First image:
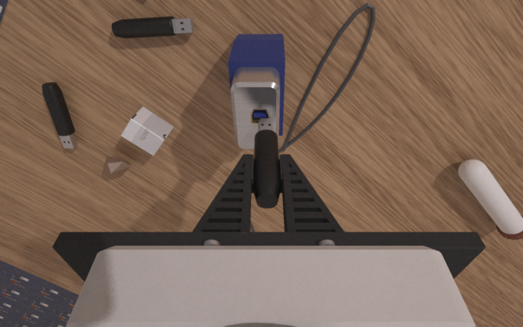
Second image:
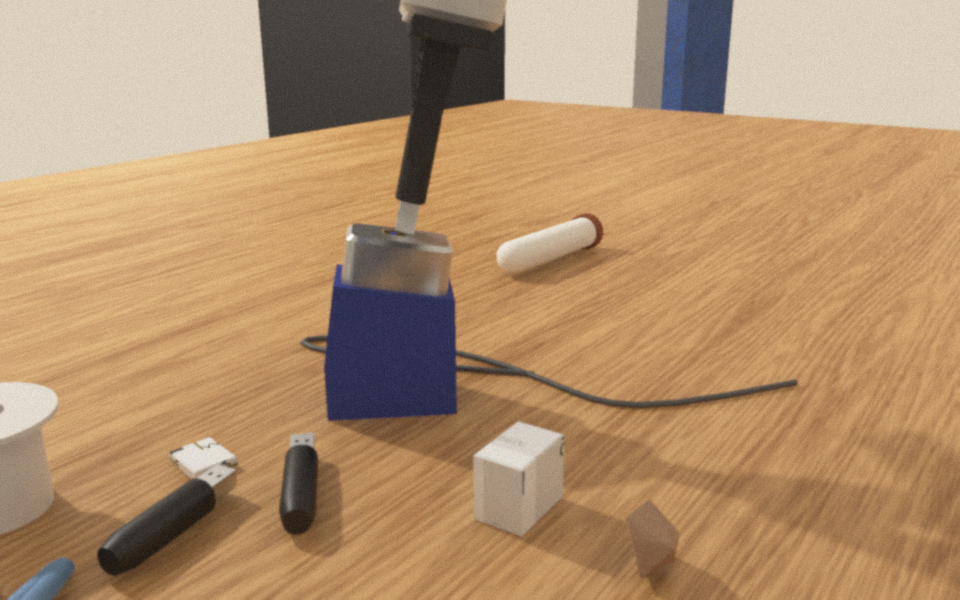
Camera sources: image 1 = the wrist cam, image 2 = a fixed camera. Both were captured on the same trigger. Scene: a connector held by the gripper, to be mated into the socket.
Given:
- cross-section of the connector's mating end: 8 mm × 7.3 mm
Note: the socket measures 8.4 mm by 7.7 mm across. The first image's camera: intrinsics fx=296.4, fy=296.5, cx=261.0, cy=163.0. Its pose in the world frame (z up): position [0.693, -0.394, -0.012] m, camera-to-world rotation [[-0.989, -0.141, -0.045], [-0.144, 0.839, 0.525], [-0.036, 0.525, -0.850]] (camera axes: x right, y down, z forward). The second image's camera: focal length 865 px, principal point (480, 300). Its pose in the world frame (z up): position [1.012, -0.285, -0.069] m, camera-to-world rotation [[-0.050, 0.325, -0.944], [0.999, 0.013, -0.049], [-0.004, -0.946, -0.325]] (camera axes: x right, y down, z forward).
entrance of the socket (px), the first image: (260, 116)
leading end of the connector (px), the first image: (265, 123)
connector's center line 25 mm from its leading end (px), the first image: (266, 156)
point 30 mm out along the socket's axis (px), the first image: (257, 153)
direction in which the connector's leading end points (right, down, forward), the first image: [0.00, -0.70, 0.72]
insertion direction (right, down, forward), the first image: [0.03, -0.65, 0.76]
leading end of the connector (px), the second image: (404, 230)
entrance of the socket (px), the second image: (393, 232)
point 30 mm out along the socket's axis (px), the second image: (403, 155)
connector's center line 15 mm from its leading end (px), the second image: (411, 193)
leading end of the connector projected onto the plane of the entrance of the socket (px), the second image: (404, 232)
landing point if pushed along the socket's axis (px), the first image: (265, 123)
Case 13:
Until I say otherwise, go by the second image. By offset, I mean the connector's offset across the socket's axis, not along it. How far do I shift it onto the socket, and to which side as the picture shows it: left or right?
3.9 mm to the left
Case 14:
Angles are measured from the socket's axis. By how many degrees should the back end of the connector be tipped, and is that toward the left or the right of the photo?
3°, toward the left.
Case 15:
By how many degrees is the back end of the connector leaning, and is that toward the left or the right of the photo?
3°, toward the right.
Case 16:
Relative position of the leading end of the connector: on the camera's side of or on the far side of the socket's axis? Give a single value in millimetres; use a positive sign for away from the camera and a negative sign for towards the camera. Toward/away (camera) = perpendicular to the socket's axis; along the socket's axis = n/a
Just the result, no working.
3.1
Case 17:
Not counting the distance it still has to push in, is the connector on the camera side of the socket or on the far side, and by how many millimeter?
On the far side, 3.1 mm.
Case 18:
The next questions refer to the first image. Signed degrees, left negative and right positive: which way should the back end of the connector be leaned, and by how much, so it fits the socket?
-2°
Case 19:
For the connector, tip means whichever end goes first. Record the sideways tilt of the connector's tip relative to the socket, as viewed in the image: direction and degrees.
Left, 2°
